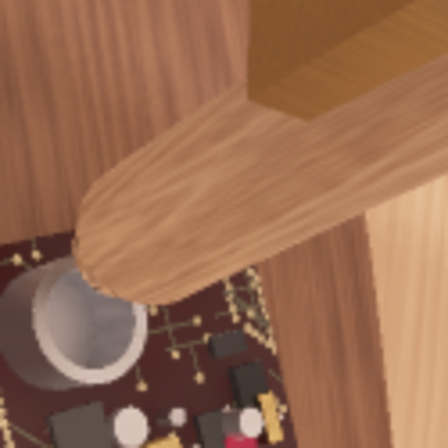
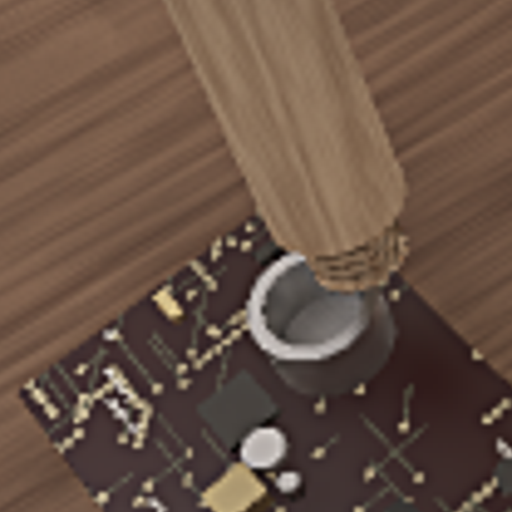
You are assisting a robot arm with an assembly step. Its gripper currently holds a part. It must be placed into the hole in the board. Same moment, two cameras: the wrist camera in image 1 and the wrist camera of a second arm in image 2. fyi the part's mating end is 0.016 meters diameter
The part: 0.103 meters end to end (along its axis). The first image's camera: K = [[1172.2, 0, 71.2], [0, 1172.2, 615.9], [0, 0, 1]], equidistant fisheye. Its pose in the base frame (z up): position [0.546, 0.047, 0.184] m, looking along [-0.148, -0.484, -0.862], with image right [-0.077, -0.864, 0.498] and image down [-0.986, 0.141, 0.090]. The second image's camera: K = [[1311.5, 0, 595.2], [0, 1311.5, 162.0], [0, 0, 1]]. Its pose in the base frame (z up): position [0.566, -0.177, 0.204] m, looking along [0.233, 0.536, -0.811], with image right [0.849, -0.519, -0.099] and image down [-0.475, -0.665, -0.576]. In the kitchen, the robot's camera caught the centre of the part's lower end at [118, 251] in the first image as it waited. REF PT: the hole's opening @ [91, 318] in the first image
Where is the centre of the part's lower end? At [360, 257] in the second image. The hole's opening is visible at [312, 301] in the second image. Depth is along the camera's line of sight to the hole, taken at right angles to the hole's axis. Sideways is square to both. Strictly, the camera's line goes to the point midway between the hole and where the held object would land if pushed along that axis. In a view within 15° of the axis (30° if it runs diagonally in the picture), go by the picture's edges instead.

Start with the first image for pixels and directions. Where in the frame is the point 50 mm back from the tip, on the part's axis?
[264, 165]

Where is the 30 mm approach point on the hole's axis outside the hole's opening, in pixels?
[201, 291]

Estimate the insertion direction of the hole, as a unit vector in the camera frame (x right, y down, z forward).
[-0.50, -0.09, 0.86]

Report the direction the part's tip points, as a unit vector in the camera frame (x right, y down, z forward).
[-0.31, -0.08, 0.95]

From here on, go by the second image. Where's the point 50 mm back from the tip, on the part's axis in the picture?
[253, 10]

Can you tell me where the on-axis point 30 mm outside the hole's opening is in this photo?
[256, 200]

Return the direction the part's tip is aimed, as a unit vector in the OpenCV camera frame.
[0.17, 0.72, 0.68]

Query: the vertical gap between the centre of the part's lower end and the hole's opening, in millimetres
7 mm

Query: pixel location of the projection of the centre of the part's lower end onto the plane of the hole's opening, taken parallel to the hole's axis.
[370, 278]

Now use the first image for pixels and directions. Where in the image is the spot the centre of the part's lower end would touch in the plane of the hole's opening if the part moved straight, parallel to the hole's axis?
[95, 258]

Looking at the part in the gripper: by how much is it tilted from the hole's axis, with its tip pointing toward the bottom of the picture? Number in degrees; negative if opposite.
5.0

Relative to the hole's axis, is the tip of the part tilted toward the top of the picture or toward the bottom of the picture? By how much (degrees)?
Down, 5.0°

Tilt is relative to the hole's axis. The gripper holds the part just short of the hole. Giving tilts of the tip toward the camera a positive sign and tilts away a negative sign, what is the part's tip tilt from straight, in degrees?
-10.6°

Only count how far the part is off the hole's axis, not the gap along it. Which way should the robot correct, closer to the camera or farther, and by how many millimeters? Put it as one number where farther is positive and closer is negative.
-4 mm

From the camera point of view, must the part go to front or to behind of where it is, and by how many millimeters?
To front, 4 mm
